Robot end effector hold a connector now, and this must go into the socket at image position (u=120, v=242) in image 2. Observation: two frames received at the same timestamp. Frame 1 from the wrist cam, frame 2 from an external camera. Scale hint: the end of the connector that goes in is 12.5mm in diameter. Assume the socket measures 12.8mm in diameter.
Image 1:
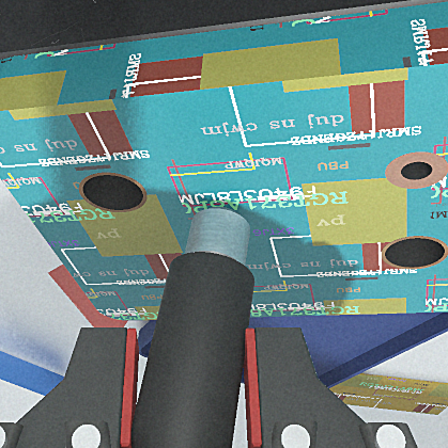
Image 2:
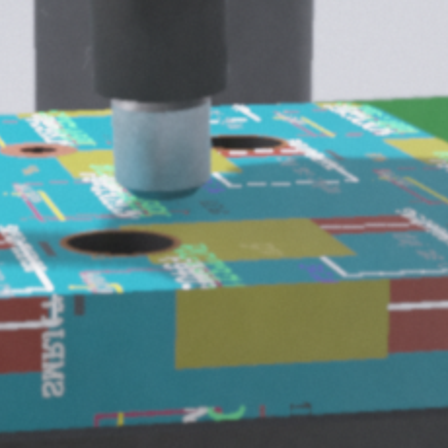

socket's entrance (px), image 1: (113, 193)
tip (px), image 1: (222, 219)
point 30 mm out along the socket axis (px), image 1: (87, 327)
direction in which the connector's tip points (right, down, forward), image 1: [0.18, -0.73, 0.66]
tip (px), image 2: (163, 190)
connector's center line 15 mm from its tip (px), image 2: (160, 77)
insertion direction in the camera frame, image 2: [0.01, 0.97, 0.22]
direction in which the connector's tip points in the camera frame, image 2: [0.05, 0.95, 0.32]
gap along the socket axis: 2 mm
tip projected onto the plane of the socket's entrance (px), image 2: (163, 202)
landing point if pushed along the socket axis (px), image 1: (222, 212)

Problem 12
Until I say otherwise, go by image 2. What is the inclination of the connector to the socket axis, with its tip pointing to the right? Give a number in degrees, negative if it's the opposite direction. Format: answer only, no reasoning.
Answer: 2

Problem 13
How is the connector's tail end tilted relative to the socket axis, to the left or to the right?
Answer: left

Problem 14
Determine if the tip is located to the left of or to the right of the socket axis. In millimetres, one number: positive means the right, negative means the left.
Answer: 5

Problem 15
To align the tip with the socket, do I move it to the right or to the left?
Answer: left

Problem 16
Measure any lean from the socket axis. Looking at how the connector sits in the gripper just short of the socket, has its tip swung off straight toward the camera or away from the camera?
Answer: Its tip has swung 6° away from the camera.

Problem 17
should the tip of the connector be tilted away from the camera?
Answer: no

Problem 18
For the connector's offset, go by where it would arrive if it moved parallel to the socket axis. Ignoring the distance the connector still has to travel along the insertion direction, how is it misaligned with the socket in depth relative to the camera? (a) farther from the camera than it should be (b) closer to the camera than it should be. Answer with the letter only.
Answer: a

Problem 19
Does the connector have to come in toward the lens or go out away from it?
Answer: in
